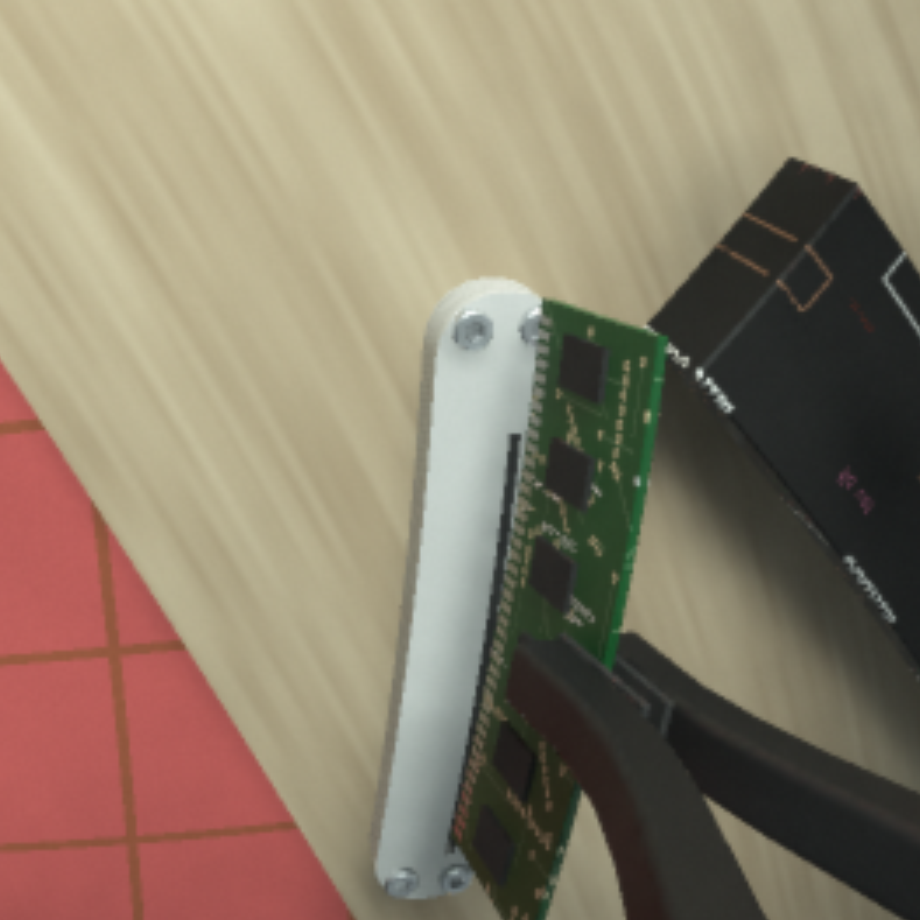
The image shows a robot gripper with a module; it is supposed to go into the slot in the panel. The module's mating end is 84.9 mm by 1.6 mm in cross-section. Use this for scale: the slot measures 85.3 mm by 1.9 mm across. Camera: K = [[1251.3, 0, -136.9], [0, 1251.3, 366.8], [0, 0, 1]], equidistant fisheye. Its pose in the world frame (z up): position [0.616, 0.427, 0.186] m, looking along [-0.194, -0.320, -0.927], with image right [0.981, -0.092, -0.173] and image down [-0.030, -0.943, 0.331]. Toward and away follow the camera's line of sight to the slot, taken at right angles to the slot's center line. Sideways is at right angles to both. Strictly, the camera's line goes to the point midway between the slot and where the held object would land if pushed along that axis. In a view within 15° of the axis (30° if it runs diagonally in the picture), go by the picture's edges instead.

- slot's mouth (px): [485, 665]
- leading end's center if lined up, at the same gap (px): [514, 730]
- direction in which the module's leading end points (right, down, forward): [0.09, -0.19, 0.98]
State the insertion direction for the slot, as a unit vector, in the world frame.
[0.00, 0.00, -1.00]
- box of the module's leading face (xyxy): [453, 312, 549, 824]
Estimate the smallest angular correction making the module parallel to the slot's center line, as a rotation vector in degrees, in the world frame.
[8, -6, 0]
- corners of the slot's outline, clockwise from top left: [508, 443], [520, 443], [455, 847], [445, 847]
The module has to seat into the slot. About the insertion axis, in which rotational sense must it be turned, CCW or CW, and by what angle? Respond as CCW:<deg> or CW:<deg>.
CCW:5.5
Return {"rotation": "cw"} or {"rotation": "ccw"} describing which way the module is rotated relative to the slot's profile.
{"rotation": "cw"}
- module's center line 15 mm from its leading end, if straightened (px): [536, 639]
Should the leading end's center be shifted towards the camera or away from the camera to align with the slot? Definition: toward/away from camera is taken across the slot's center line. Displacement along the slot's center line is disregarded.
away
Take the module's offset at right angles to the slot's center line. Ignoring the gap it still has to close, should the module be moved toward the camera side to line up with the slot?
No
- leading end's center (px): [507, 586]
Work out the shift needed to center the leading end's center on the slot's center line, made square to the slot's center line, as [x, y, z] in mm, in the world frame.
[5.3, -26.5, 0.0]
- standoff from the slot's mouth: 19.2 mm
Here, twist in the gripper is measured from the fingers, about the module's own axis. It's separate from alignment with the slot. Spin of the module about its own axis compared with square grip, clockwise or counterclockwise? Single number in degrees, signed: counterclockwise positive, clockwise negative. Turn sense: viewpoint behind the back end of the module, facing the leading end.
-1.3
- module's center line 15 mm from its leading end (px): [548, 624]
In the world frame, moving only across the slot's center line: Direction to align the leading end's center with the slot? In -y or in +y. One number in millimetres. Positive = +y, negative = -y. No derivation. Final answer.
-26.5
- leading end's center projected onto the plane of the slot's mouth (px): [474, 528]
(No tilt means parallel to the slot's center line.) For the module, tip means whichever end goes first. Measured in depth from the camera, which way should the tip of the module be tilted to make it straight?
Toward the camera
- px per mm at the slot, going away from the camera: 4.6
